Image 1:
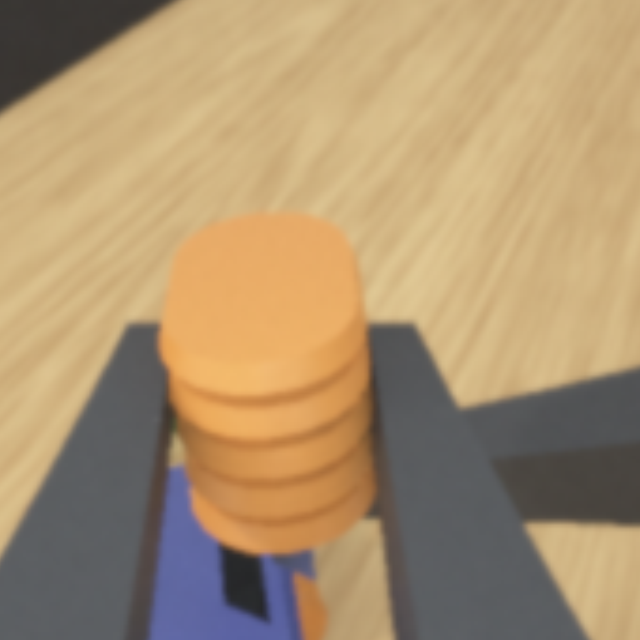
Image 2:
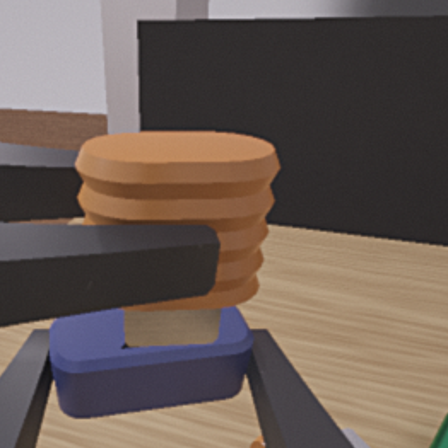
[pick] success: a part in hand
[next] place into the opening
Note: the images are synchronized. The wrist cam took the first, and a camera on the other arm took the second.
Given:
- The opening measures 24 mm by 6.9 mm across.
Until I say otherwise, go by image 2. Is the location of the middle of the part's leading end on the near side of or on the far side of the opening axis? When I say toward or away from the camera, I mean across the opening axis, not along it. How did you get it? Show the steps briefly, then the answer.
Image 2: tip at (169, 338), opening at (160, 336)
Image 1: tip at (293, 531), opening at (242, 566)
Let g be the gap along the axis, d the offset away from image 2's camera, and s the offset to the right in image 2
s ≈ 2.5 mm
In image 2 it looks -0.4 mm out along the axis: 0.74 g + 0.67 d - 0.01 s = -0.4
In image 1 it looks 8.4 mm across the axis (right is positive): -0.98 d + 0.19 s = 8.4
Solving: g = 6.8 mm, d = -8.1 mm
=> Near side
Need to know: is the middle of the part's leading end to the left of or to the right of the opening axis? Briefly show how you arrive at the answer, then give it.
Tip at (169, 338), opening at (160, 336)
Gap along the axis ≈ 6.7 mm
Pushed straight in, it lands at (168, 356)
Its miss has a component of 9.1 px right
Scale that way ≈ 3.63 px/mm
Offset = 9.1 / 3.63 = 2.5 mm
=> Right
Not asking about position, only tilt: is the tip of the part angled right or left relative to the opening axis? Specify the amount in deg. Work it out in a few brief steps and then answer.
Tip at (169, 338)
30 mm back along its center line: (174, 229)
If it were straight, that would be at (177, 235)
The difference has a component of 2.8 px left
At about 4.58 px/mm, that's 2.8 / 4.58 = 0.6 mm
Its tail end leans asin(0.6 / 30) = 1° that way, so its tip points right
=> 1 deg right
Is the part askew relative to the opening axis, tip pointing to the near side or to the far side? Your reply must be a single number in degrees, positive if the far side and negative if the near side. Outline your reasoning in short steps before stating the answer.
If it were straight, the part would be seen about 48° from end-on
It's seen about 54° from end-on
Its tail end leans 54 - 48 = 6° to the far side, so its tip points to the near side
=> -6
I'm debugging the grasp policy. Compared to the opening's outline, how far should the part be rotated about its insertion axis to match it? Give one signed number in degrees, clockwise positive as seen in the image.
-6°
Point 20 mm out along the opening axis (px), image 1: (239, 475)
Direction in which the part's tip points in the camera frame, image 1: [0.09, 0.83, 0.54]
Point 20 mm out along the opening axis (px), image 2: (163, 277)
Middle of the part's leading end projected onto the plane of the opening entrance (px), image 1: (293, 560)
